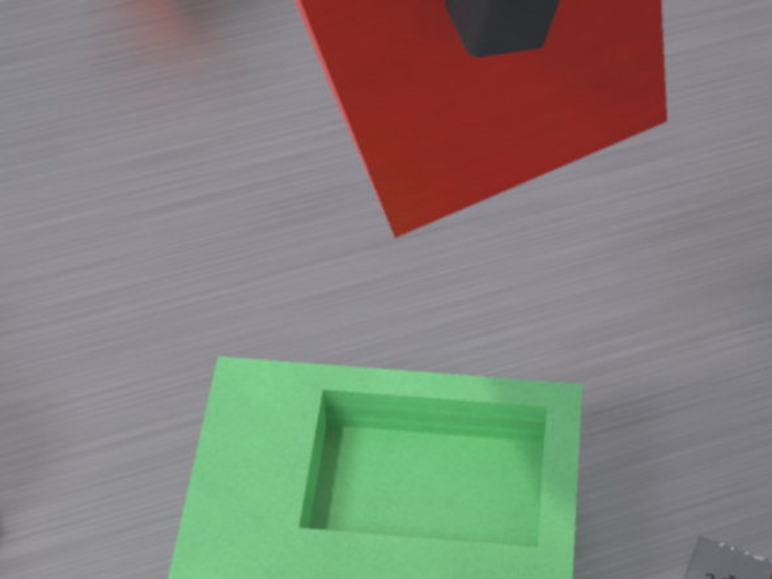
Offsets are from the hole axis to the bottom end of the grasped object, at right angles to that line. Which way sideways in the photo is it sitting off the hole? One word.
right
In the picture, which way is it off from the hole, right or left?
right
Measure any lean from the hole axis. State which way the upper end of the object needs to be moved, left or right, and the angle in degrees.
Right, 10 degrees
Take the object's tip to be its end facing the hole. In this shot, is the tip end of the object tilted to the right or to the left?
It's tilted to the right.
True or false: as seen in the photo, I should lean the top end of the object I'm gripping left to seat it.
False
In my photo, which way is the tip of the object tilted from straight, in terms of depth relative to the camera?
Away from the camera
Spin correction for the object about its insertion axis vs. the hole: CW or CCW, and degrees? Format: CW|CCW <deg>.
CW 25
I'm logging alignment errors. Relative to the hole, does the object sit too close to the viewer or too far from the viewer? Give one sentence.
It sits too far from the viewer.
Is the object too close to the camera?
No.
